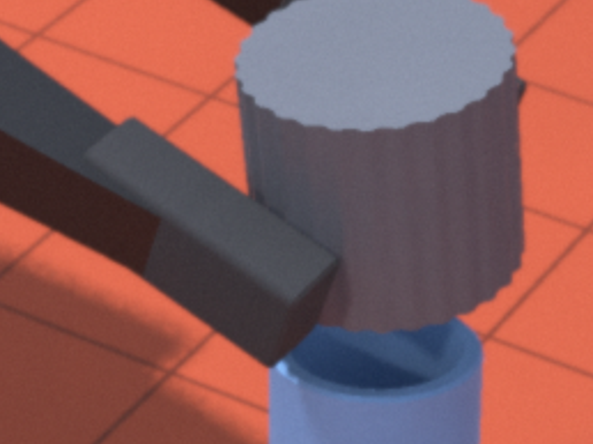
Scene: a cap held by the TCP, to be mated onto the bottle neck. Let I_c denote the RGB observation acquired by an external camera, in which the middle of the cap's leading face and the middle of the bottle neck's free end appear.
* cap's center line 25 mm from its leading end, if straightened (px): (394, 57)
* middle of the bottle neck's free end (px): (376, 345)
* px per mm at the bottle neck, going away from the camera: 4.1
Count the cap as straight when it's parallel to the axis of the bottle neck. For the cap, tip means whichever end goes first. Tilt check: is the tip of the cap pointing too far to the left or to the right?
right
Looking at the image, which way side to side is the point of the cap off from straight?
Right
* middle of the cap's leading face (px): (389, 252)
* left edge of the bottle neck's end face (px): (273, 343)
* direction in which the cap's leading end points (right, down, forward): [0.10, 0.81, 0.58]
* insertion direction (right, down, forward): [0.01, 0.87, 0.48]
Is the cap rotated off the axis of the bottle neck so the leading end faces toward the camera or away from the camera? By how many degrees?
away, 7°
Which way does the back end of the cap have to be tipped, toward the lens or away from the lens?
Away from the lens
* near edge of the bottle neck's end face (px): (374, 397)
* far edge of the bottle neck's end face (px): (377, 296)
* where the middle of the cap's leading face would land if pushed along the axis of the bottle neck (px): (387, 348)
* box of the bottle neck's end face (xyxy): [273, 296, 478, 397]
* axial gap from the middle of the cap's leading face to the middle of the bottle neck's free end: 13 mm
